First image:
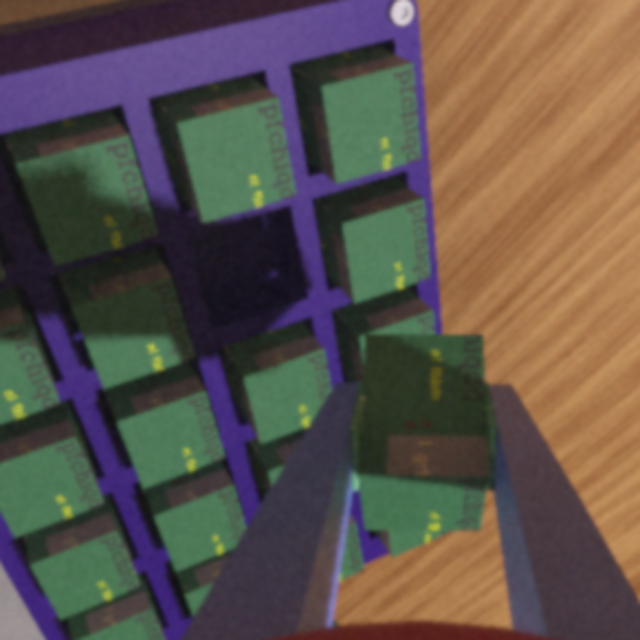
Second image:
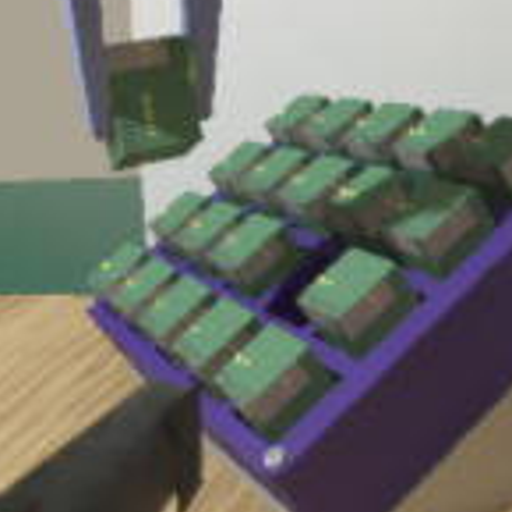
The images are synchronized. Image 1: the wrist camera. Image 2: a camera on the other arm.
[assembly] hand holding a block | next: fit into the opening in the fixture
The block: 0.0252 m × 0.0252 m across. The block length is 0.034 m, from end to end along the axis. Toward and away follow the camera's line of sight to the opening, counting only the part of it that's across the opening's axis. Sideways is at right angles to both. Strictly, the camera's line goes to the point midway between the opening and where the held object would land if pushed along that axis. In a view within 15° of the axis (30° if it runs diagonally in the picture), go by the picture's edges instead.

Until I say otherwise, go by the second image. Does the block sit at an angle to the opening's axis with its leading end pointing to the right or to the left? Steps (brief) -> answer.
Leading end at (156, 155)
30 mm back along its center line: (136, 64)
If it were straight, that would be at (100, 79)
The difference has a component of 37.7 px to the right
At about 3.3 px/mm, that's 37.7 / 3.3 = 11.4 mm
Its back end leans asin(11.4 / 30) = 22° that way, so its leading end points to the left
Answer: Left

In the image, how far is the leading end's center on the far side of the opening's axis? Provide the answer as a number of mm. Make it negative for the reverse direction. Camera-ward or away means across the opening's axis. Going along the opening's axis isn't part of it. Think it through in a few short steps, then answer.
The second image: leading end at (156, 155), opening at (312, 290)
The first image: leading end at (424, 368), opening at (250, 268)
Let g be the gap along the axis, d the offset away from the second image's camera, and s the offset to the right in the second image
s ≈ -15.7 mm
In the second image it looks 61.7 mm out along the axis: 0.88 g + 0.48 d + 0.01 s = 61.7
In the first image it looks 16.5 mm across the axis (right is positive): -0.6 d - 0.8 s = 16.5
Solving: g = 73.9 mm, d = -6.6 mm
Answer: -6.6

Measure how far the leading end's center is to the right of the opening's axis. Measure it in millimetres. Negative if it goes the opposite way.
-15.7

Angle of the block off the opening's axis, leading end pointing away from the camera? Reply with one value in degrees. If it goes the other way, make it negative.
-28
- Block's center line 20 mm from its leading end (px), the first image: (423, 445)
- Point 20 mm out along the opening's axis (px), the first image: (274, 298)
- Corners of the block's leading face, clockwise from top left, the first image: (365, 334), (483, 334), (476, 399), (370, 398)
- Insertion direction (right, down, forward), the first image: [-0.45, -0.53, 0.72]
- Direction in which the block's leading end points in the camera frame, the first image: [0.02, -0.85, 0.53]
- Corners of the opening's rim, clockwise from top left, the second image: (261, 308), (321, 253), (365, 270), (301, 330)
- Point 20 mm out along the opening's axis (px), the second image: (282, 247)
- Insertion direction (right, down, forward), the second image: [0.47, 0.67, 0.58]
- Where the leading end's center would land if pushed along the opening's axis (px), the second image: (280, 324)
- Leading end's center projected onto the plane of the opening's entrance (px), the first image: (303, 243)

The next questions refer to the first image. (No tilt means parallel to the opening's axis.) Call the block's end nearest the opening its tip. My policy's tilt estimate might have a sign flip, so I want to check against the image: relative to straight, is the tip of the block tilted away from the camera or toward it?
The tip is tilted toward the camera.
